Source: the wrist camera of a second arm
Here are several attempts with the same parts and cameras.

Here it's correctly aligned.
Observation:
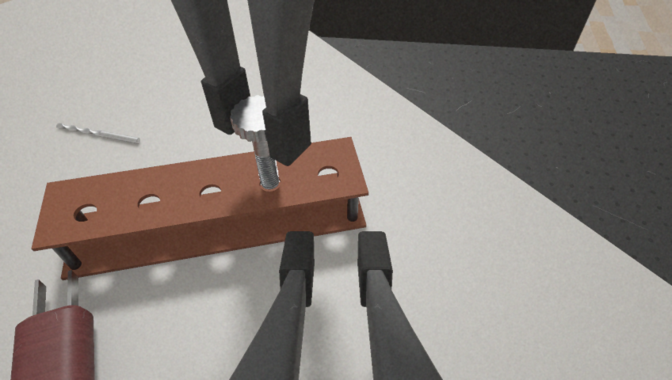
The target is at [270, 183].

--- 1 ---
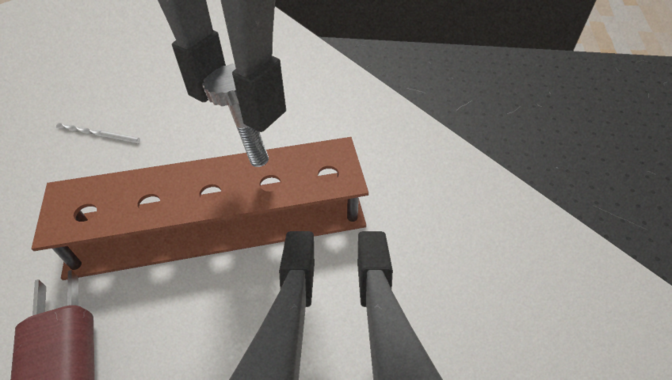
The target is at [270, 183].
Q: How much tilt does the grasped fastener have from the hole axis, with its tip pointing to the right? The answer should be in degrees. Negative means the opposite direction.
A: 7
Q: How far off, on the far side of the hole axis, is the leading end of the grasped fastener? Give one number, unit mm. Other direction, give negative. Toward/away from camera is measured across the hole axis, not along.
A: 3
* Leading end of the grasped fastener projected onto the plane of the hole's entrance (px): [263, 179]
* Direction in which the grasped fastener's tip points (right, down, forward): [0.16, 0.69, 0.70]
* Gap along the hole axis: 12 mm

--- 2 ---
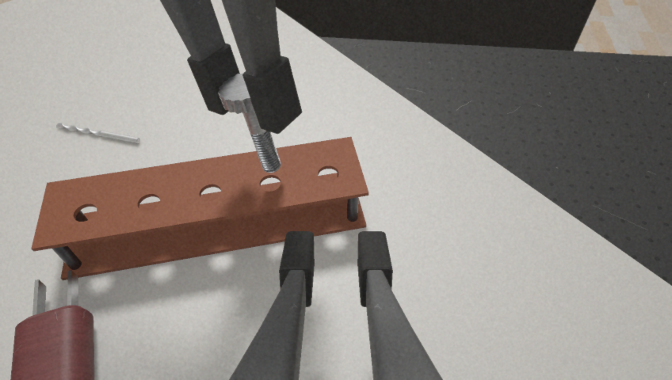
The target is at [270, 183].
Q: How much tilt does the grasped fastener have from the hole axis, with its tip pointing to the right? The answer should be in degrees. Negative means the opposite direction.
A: 7
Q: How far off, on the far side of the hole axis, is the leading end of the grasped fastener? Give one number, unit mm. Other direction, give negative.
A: 2
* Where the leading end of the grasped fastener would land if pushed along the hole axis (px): [274, 178]
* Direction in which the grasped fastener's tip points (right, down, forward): [0.16, 0.70, 0.69]
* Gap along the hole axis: 8 mm

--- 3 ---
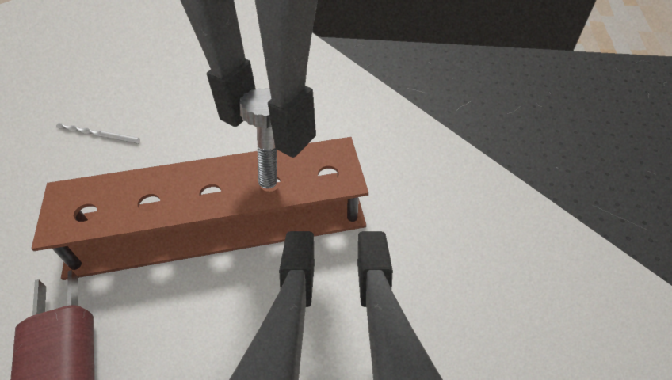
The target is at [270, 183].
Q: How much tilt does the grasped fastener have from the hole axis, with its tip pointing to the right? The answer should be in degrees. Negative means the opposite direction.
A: -8
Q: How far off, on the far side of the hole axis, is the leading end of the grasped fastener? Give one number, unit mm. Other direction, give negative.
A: -1
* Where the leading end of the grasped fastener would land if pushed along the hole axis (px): [268, 185]
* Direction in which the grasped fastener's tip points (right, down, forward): [-0.08, 0.74, 0.67]
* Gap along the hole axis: 2 mm

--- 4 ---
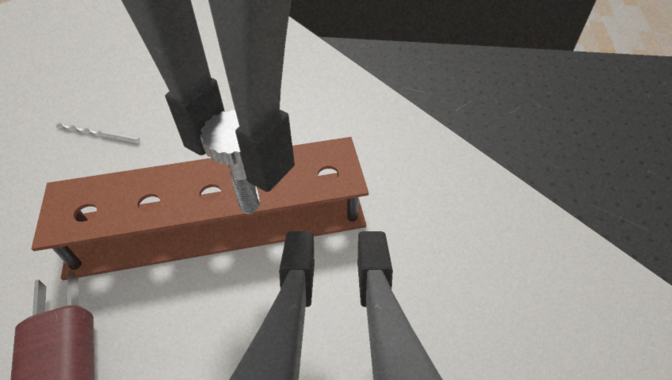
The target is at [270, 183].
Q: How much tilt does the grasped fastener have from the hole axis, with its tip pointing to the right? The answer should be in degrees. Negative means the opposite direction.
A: 0
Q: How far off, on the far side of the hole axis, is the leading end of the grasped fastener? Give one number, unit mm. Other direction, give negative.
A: -19
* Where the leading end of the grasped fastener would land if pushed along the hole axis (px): [254, 223]
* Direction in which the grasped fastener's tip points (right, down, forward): [0.00, 0.62, 0.79]
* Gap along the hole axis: 12 mm

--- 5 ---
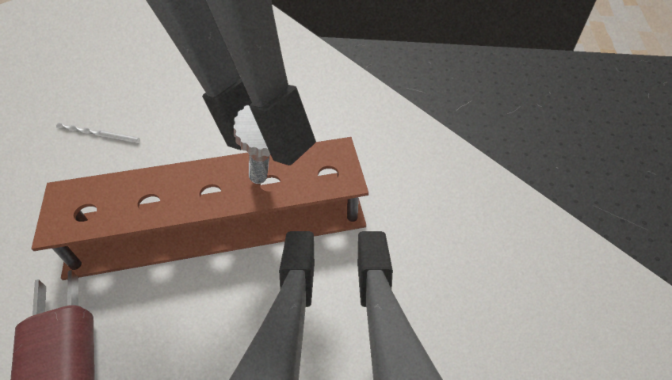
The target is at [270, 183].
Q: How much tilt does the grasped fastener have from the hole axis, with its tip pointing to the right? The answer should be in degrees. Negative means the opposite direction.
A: -7
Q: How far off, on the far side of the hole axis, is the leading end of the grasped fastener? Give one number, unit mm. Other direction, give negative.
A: 2
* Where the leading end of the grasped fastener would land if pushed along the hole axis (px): [259, 180]
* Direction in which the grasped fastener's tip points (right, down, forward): [-0.18, 0.41, 0.89]
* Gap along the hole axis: 3 mm

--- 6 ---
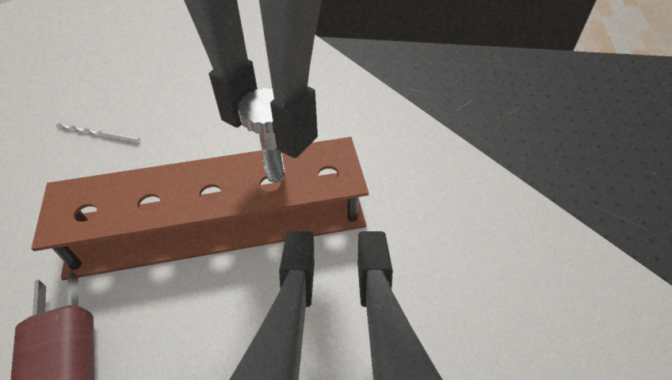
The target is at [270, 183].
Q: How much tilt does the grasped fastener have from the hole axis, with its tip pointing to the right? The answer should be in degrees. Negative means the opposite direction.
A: 0
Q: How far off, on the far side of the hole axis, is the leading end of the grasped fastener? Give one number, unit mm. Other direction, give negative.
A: 2
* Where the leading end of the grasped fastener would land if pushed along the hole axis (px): [276, 178]
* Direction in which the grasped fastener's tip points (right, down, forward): [0.01, 0.63, 0.78]
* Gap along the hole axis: 1 mm

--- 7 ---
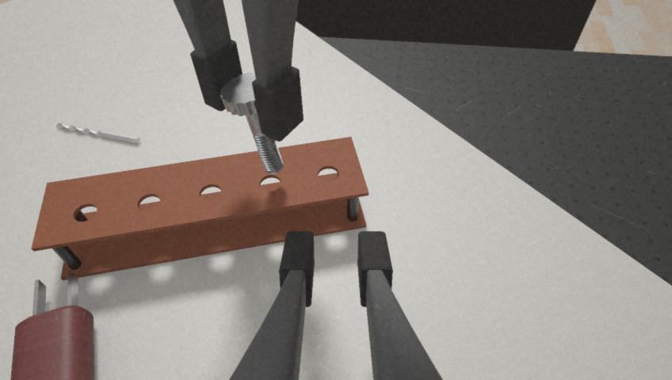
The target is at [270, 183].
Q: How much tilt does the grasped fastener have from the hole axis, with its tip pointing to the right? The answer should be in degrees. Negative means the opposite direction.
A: 7
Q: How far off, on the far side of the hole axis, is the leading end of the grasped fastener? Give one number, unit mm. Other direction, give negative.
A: 0
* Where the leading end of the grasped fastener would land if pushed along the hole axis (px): [276, 181]
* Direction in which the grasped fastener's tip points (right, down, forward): [0.15, 0.68, 0.72]
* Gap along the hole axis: 9 mm
